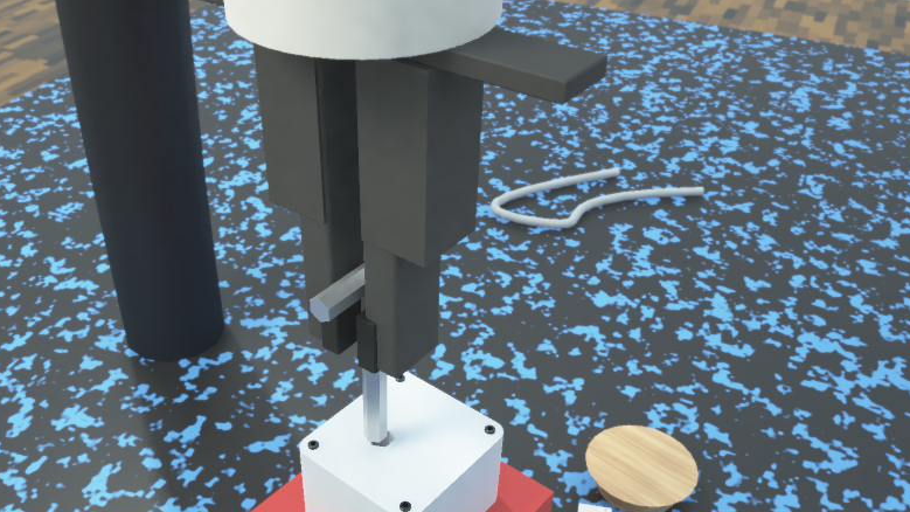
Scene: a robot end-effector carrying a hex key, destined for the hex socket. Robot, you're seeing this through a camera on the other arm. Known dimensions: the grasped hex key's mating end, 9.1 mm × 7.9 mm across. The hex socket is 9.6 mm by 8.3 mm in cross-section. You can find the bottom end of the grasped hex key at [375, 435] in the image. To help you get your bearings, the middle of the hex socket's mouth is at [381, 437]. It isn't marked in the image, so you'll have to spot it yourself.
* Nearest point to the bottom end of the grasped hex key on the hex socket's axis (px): [381, 430]
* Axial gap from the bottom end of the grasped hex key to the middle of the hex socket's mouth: 3.7 mm
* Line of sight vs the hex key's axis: 45°

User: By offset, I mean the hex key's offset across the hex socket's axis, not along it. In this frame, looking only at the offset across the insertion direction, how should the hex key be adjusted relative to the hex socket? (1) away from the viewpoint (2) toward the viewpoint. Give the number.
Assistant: 1

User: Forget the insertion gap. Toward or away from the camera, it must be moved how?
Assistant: Away from the camera

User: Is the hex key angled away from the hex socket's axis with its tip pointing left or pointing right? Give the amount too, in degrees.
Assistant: 0°
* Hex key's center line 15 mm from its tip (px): [375, 406]
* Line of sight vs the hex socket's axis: 45°
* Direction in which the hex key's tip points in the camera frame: [-0.01, 0.79, 0.61]
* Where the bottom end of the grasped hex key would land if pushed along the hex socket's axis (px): [375, 442]

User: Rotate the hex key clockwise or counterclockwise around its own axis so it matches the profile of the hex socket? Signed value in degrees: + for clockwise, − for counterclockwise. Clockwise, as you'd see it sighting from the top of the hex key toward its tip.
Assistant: +2
